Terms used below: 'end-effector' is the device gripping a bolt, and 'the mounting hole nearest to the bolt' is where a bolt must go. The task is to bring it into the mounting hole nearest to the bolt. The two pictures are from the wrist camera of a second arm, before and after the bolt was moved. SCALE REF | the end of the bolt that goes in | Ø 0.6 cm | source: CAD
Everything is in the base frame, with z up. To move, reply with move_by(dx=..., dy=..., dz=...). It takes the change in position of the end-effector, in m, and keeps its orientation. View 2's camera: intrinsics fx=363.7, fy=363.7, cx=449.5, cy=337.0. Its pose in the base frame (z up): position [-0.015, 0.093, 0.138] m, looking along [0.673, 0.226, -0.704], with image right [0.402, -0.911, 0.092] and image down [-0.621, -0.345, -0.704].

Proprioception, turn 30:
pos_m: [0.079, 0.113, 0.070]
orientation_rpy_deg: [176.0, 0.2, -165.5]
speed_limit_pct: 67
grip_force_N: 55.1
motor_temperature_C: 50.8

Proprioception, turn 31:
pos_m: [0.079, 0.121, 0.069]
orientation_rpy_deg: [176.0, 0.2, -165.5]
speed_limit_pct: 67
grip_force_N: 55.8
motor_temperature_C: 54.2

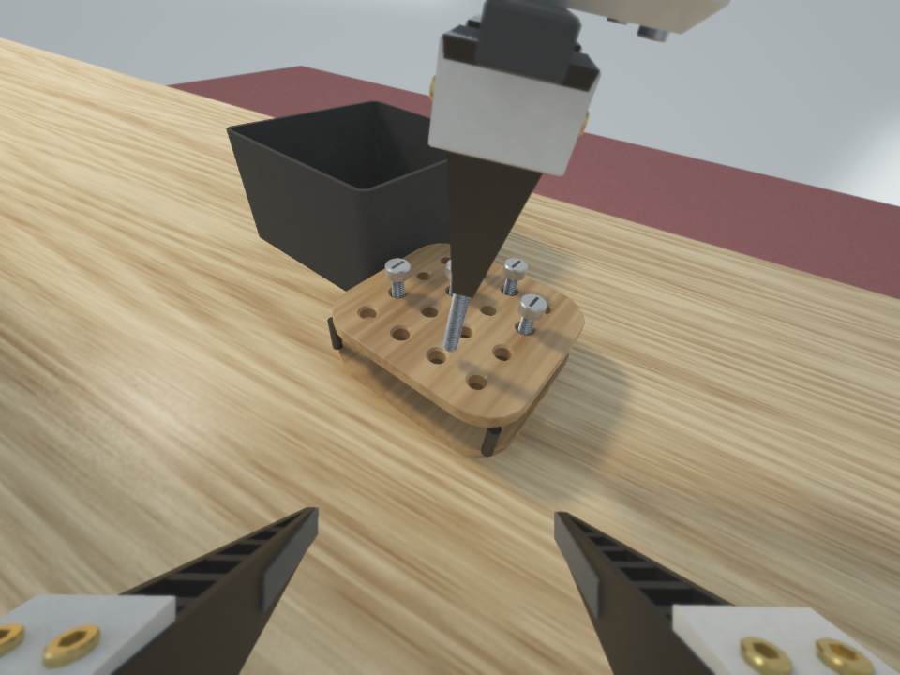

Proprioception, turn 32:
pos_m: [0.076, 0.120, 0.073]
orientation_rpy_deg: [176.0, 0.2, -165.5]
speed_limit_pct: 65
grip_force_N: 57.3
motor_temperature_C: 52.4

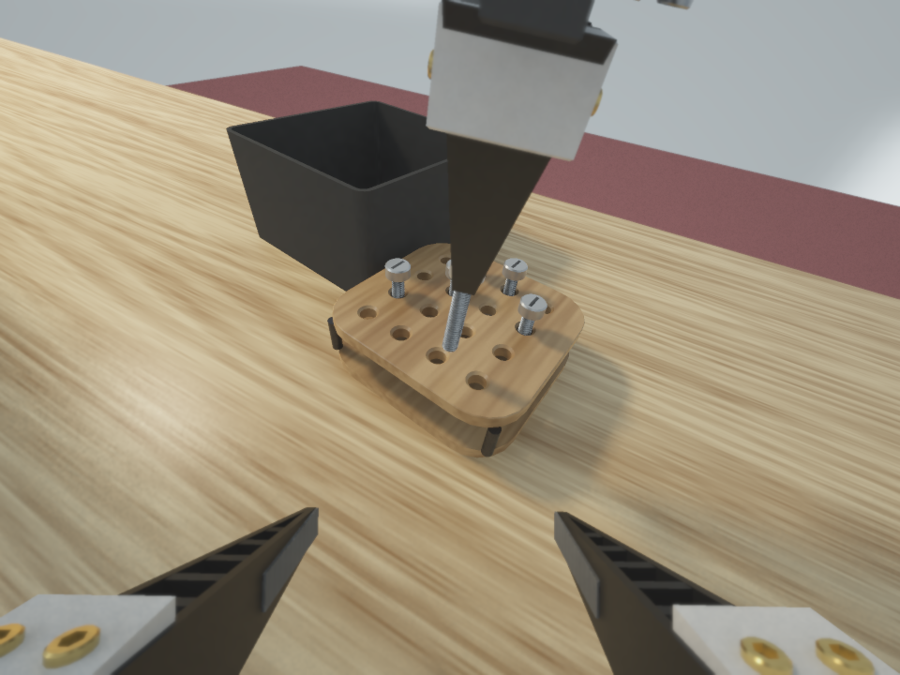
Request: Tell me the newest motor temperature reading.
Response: 52.4 C
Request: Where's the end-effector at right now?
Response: [0.076, 0.120, 0.073]
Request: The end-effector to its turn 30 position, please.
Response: move_by(dx=0.003, dy=-0.007, dz=-0.003)
